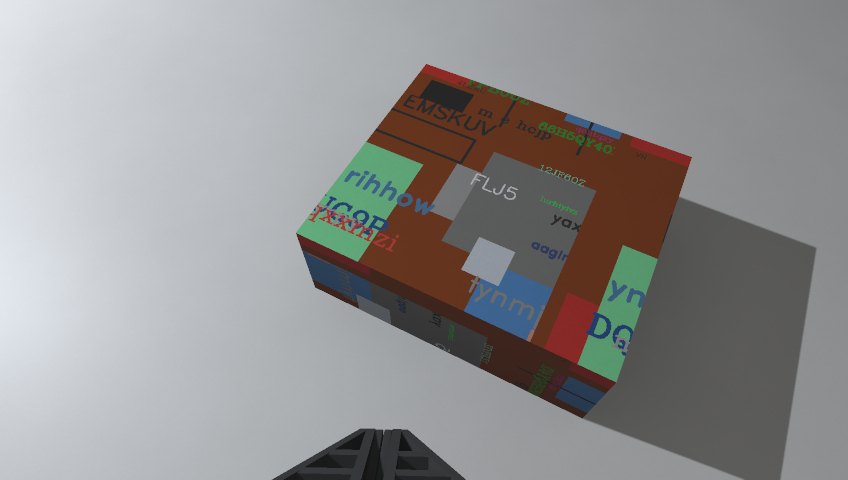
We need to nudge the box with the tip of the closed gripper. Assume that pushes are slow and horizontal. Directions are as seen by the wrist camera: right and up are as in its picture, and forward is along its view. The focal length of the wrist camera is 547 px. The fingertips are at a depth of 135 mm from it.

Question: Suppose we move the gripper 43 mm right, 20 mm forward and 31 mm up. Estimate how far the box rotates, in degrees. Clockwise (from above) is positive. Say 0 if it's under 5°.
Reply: -15

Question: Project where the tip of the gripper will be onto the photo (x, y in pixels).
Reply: [539, 312]

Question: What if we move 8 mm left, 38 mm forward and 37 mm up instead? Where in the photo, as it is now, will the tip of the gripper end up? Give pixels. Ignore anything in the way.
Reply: [367, 286]
